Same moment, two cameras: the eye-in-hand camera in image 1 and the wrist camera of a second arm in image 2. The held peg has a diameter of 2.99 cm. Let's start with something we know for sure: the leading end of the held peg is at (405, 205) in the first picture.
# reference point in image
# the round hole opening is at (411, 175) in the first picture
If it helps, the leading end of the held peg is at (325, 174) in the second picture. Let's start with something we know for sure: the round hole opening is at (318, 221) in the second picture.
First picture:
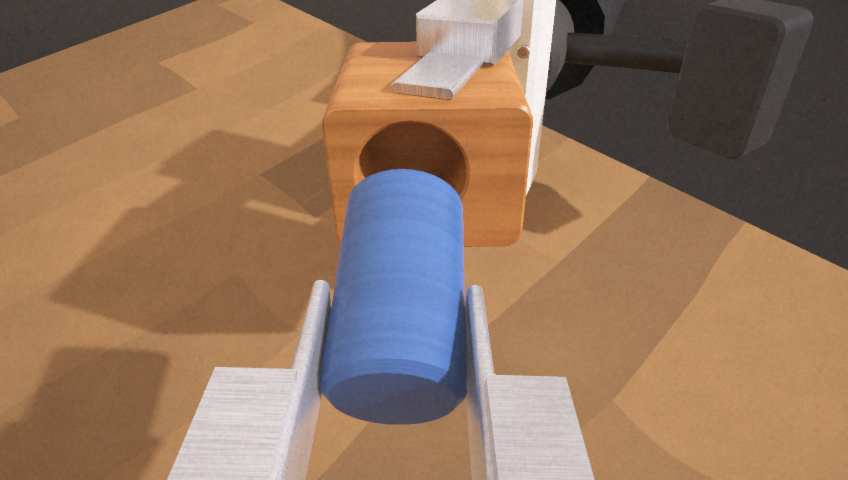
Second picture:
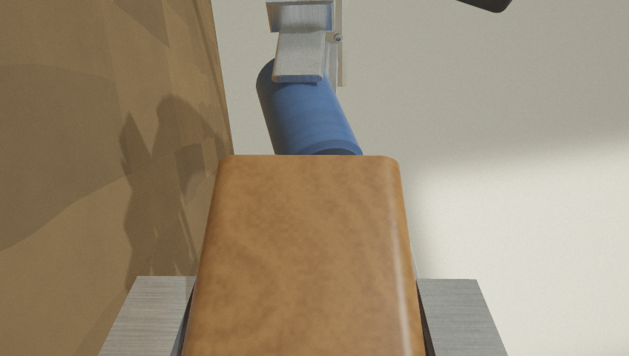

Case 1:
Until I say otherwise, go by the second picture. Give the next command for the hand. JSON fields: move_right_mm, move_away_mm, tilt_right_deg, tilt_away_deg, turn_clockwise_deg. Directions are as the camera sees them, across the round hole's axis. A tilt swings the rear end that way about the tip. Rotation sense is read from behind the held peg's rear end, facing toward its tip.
{"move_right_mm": -2.1, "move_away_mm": -1.1, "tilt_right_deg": 16, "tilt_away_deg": -1, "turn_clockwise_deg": 0}
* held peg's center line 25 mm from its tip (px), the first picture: (400, 284)
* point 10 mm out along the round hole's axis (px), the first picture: (410, 192)
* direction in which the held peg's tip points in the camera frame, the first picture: [0.03, -0.78, 0.62]
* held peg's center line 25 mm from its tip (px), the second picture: (306, 125)
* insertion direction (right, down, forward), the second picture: [-0.01, 0.80, -0.60]
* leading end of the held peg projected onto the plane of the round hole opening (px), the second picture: (325, 223)
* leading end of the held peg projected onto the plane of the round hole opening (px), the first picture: (407, 169)
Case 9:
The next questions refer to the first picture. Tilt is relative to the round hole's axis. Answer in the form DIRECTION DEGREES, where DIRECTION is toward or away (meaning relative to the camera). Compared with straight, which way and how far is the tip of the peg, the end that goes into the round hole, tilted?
toward 16
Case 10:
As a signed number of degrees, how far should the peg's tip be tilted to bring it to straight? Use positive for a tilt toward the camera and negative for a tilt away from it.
-16°
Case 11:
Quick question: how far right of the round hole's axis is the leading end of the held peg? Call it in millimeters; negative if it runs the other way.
-1.2
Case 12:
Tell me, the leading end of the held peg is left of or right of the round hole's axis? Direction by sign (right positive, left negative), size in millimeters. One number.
-1.2
